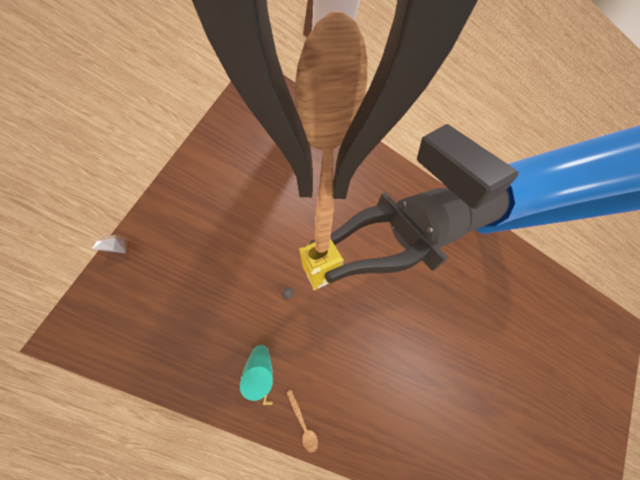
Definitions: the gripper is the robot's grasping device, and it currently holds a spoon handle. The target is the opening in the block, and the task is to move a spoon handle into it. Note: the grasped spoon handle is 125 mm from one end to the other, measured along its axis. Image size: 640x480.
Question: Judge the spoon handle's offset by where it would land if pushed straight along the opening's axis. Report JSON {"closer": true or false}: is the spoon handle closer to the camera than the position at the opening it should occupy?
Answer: {"closer": false}

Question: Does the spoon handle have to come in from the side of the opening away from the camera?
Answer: Yes

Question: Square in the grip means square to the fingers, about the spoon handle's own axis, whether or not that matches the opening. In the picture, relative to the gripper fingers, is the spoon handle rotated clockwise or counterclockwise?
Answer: It's rotated counterclockwise.

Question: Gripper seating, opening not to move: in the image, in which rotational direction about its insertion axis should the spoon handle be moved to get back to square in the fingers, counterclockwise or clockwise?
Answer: Clockwise

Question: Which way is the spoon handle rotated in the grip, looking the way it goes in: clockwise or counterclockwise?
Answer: counterclockwise

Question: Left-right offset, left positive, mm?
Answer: -3 mm

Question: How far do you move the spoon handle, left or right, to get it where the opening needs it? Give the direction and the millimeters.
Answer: 3 mm left

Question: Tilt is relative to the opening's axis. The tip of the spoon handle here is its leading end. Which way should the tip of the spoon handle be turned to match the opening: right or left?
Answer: Right

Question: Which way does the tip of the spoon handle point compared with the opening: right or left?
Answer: Left

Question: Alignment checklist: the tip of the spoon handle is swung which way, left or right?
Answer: left
